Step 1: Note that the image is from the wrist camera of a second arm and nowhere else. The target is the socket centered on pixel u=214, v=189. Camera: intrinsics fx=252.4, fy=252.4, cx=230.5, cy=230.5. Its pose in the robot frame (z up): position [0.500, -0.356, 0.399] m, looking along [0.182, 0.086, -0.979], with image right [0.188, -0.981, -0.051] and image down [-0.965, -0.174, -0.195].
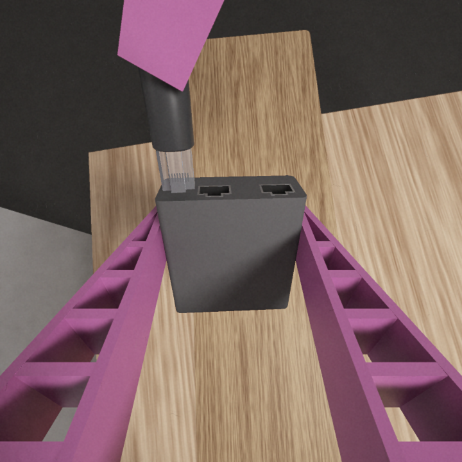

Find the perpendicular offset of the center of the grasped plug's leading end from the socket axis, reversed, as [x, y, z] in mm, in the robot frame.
[6.9, -11.4, -5.3]

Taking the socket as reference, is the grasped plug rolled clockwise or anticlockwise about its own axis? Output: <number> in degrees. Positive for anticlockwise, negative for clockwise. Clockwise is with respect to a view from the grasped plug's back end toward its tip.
5

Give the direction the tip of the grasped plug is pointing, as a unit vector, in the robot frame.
[-0.69, -0.10, -0.72]

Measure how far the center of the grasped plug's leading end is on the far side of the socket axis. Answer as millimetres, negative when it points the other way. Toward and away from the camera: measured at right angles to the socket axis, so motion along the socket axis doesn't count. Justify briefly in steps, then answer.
Tip at (179, 186), socket at (214, 189)
Gap along the axis ≈ 4.3 mm
Pushed straight in, it lands at (180, 197)
Its miss has a component of 5.0 px nearer to the camera
Scale that way ≈ 1.06 px/mm
Offset = 5.0 / 1.06 = 4.7 mm
Final answer: -4.7

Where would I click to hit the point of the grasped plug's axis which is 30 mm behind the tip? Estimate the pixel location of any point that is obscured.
(167, 97)

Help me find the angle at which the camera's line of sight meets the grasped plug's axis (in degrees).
66°

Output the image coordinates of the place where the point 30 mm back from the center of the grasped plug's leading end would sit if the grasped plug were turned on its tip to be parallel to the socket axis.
(167, 97)
